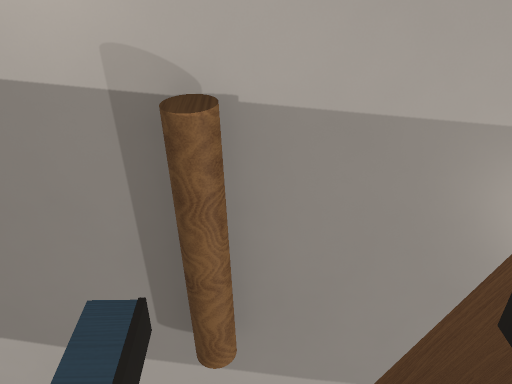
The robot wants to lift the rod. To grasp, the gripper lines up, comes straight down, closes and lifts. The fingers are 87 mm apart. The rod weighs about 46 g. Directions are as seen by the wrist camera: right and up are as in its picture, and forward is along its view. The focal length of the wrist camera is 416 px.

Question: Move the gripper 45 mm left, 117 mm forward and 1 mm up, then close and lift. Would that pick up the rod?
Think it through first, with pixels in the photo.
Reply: Open fingertips: [120, 246] and [286, 244]
Their height above the table: 9 mm
Way in: clear.
The fingers overlap it by 16 mm from their tips.
Width at the pads: 24 mm
Once gripped, the pads press on it head-on.
Weight: about 46 g
Center of mass: [205, 250], 1 mm horizontally from the middle of where it's gripped
The pads can hold that.
Answer: Yes.

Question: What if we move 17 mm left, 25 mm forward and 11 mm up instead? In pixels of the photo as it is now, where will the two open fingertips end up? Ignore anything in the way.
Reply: [115, 252] and [399, 249]

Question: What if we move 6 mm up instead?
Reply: [149, 286] and [503, 282]

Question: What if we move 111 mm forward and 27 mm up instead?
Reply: [205, 197] and [375, 196]
